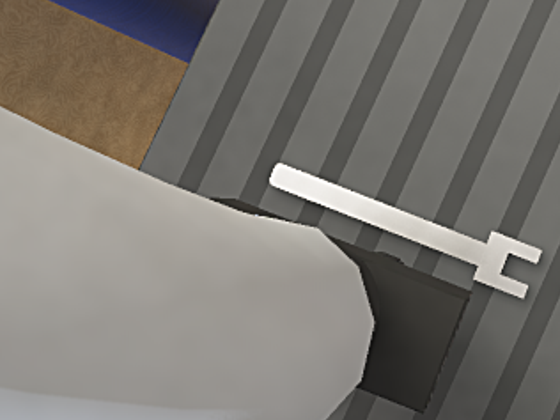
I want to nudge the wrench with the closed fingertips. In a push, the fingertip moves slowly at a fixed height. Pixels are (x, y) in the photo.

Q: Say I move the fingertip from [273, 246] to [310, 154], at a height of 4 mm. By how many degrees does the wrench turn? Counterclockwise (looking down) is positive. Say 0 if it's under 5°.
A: -19
